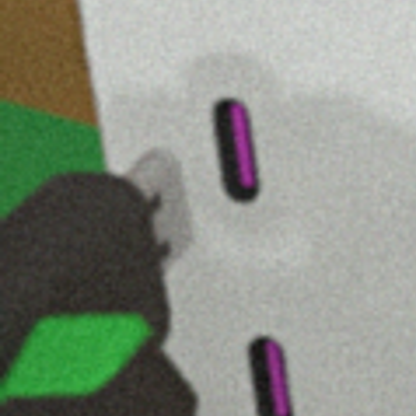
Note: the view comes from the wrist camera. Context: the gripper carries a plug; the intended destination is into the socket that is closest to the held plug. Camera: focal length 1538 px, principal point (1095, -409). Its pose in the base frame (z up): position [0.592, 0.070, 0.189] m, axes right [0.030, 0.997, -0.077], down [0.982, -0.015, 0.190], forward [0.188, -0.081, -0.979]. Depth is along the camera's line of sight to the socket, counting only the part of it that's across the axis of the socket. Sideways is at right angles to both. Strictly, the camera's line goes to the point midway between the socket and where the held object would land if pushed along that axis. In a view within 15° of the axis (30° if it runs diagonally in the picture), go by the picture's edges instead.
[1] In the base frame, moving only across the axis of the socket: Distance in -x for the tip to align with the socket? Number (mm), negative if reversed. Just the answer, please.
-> -2
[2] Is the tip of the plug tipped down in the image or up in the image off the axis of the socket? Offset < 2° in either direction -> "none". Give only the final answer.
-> Up
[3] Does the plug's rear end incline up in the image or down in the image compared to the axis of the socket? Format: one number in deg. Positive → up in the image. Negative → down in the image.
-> -4
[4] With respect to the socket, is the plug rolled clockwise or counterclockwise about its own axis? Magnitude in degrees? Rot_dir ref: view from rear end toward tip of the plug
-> 0°
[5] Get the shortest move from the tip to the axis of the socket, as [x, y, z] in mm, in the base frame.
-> [1.5, -1.0, 0.0]
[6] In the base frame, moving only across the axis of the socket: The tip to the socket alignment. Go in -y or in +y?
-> -y
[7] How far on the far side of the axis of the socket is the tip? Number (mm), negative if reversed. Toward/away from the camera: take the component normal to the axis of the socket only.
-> -2
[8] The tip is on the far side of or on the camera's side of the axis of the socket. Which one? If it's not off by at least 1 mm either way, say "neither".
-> Camera's side
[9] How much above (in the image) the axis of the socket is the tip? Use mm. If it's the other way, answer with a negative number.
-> 1
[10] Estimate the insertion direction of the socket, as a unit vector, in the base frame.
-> [0.00, 0.00, -1.00]
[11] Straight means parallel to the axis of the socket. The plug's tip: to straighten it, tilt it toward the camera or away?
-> Toward, by 2°.
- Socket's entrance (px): (235, 150)
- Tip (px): (171, 197)
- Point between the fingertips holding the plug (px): (9, 360)
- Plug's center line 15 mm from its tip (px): (25, 344)
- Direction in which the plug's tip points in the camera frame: [0.01, -0.22, 0.98]
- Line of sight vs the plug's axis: 44°
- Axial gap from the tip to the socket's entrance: 9 mm
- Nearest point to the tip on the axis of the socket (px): (161, 216)
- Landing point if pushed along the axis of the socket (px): (245, 132)
